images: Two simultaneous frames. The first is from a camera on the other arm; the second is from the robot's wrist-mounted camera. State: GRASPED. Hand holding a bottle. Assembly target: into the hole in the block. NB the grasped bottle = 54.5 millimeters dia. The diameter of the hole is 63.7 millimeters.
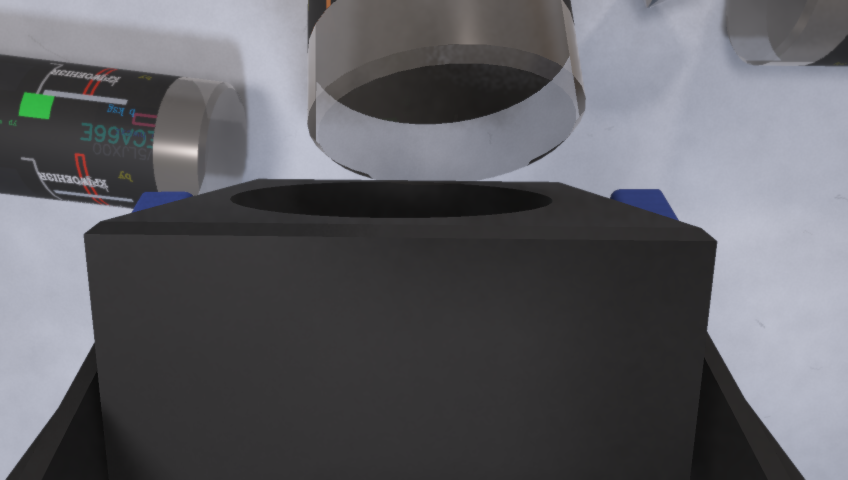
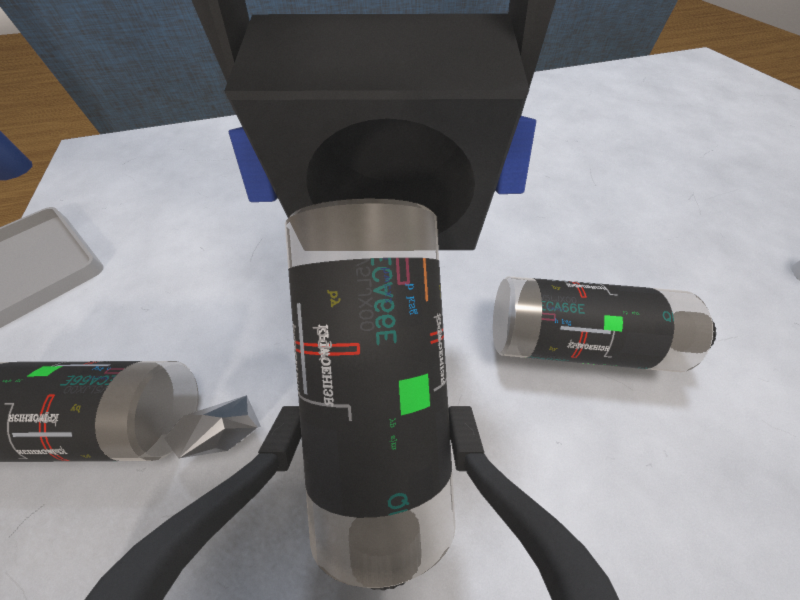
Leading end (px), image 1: (445, 137)
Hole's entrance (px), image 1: (393, 194)
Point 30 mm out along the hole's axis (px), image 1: (393, 41)
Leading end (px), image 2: (362, 218)
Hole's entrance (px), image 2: (391, 195)
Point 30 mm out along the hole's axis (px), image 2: (390, 261)
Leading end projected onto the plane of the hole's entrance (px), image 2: (364, 194)
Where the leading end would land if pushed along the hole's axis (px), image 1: (444, 195)
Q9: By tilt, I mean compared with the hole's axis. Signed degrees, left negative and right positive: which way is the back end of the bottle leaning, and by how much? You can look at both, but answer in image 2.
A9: +6°
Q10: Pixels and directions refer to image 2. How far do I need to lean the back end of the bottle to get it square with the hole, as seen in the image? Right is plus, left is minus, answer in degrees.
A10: -6°
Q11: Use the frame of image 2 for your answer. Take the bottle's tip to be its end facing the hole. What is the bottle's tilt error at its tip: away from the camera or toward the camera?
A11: The tip is off by 27° toward the camera.
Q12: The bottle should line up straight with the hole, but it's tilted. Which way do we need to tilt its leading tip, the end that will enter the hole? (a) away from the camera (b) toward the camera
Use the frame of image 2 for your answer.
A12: a
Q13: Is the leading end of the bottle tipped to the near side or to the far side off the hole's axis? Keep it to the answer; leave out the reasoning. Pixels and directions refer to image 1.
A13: Near side
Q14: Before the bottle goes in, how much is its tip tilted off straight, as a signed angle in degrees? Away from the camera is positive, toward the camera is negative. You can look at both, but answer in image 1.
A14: -27°
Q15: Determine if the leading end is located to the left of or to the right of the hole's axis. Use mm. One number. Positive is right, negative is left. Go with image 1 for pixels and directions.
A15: 10.5
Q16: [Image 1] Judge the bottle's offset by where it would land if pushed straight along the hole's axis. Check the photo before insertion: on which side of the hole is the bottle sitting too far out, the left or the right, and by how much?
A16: The right, 10.5 mm
